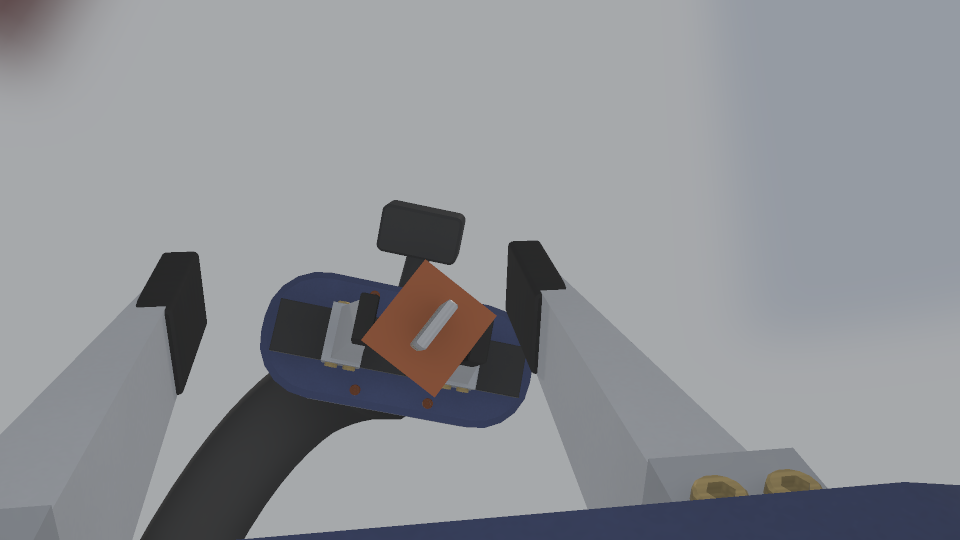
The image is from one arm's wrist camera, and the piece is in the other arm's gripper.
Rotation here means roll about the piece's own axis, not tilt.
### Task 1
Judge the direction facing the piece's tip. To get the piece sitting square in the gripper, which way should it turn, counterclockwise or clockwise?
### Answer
Counterclockwise
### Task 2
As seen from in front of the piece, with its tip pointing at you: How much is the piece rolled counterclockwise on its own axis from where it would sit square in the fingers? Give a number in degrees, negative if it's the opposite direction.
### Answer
-27
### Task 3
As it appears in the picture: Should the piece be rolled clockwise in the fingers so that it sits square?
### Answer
No
